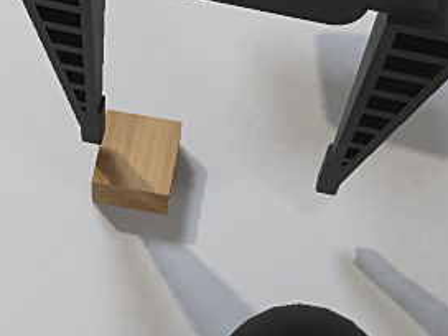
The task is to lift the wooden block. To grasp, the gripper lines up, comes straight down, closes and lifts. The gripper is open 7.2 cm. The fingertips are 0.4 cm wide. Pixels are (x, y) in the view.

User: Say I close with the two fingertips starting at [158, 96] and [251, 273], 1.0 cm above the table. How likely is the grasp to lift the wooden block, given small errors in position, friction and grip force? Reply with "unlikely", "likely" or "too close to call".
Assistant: unlikely
